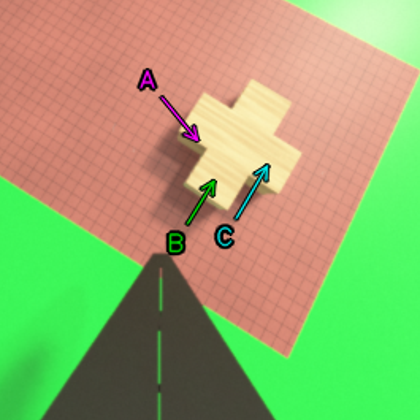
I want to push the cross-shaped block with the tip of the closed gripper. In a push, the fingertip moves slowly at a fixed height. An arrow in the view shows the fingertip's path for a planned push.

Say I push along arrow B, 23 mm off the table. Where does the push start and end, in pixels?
From (187, 223) to (213, 181)

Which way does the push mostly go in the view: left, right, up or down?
up

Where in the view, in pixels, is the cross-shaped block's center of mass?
(234, 145)

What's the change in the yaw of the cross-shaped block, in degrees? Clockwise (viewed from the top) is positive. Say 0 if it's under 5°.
0
